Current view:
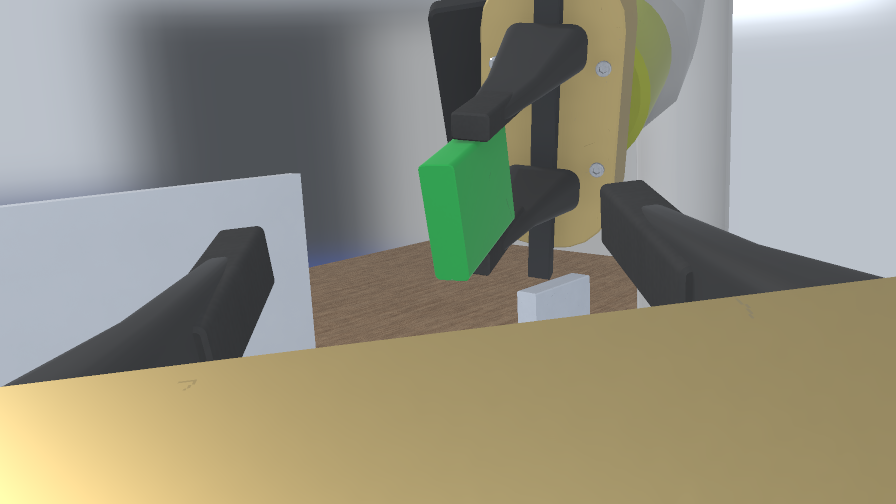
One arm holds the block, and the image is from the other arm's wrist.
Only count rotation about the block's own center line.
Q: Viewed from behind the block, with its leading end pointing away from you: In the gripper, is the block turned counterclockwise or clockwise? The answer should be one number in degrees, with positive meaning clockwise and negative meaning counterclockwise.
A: 6.7
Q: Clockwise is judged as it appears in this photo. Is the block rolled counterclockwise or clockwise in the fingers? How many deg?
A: Counterclockwise, 6.7°
